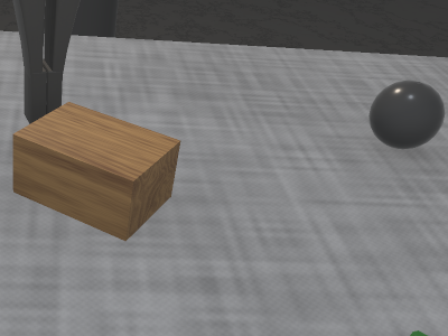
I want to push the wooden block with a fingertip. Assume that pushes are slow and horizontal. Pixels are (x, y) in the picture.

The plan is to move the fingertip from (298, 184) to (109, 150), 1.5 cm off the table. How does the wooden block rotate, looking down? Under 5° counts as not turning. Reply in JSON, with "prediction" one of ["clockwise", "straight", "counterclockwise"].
{"prediction": "counterclockwise"}
